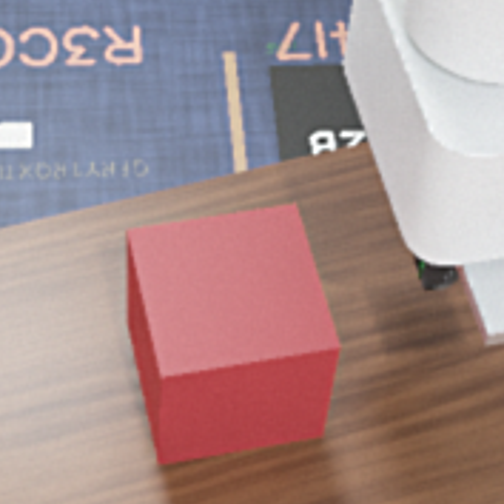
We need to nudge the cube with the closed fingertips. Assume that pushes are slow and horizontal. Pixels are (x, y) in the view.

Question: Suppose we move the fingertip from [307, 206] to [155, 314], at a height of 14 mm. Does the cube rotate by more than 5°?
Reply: Yes.
